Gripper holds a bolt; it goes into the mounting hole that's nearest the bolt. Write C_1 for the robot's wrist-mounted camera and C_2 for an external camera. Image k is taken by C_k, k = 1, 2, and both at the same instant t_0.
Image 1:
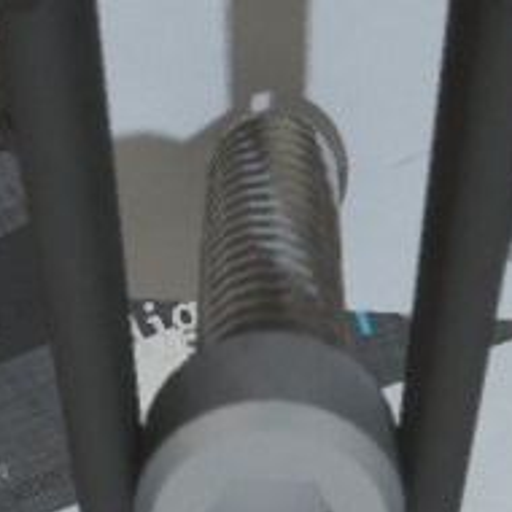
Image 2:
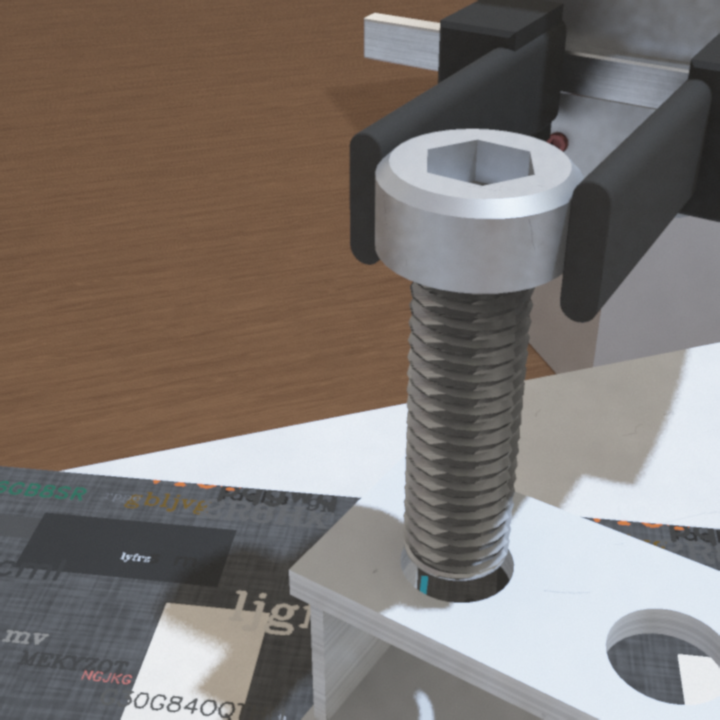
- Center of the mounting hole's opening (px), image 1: (276, 176)
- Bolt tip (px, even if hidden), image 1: (271, 183)
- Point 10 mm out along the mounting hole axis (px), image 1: (276, 212)
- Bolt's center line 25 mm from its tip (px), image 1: (271, 280)
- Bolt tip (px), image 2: (455, 546)
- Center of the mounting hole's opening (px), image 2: (457, 561)
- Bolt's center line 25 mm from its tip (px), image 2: (462, 439)
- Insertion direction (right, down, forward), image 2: [0.00, 0.84, 0.54]
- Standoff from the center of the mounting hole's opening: 3.1 mm
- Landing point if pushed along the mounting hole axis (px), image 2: (454, 558)
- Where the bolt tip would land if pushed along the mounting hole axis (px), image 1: (271, 172)
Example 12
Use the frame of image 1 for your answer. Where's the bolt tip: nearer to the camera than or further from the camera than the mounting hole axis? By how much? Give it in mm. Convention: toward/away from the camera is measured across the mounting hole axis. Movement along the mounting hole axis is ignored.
Nearer, 0.5 mm
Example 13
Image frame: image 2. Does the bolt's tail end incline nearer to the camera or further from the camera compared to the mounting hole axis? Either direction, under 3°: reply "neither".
neither
